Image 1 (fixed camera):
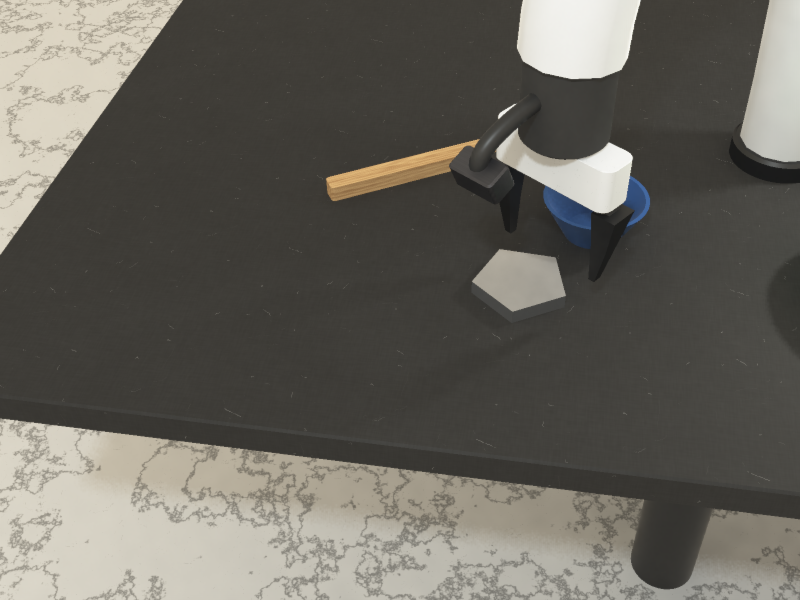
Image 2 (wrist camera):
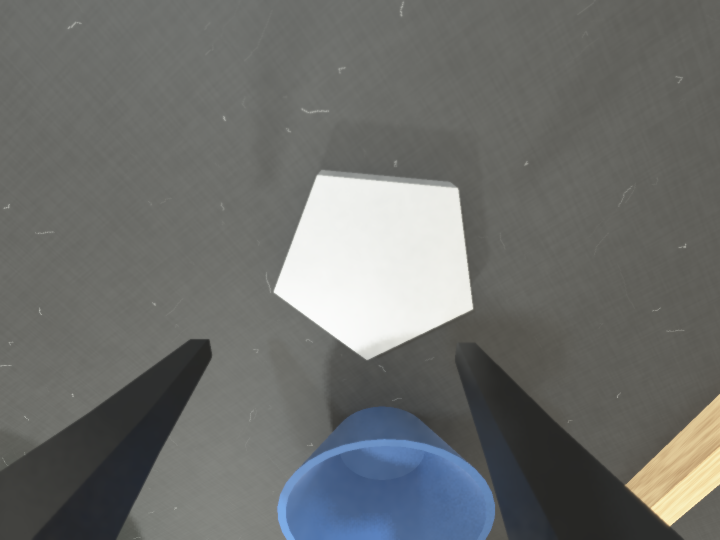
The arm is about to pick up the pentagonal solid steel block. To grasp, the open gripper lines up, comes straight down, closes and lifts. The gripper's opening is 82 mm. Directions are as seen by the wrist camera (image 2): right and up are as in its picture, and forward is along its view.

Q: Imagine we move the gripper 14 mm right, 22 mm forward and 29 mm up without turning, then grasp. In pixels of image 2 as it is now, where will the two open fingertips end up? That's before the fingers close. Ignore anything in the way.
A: [270, 263] and [478, 265]

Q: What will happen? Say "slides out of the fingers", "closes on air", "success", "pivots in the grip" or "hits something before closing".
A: success
